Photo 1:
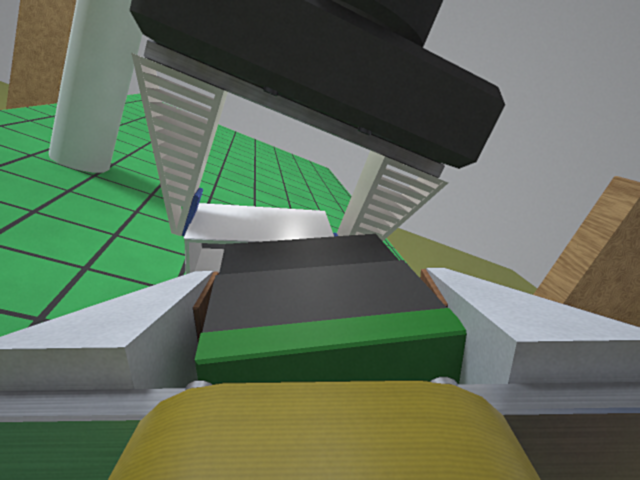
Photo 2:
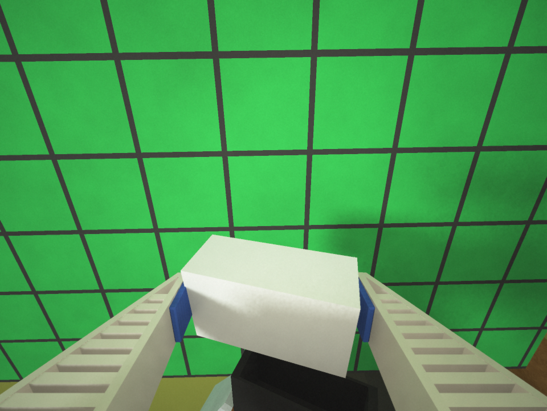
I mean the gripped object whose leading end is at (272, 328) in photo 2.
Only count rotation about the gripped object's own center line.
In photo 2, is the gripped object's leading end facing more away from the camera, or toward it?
Away
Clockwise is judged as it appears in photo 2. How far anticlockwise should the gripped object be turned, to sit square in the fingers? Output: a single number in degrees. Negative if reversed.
+16
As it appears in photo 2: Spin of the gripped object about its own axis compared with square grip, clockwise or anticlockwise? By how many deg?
Clockwise, 16 degrees
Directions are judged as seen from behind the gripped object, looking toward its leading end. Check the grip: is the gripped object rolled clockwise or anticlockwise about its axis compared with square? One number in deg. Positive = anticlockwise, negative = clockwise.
-16
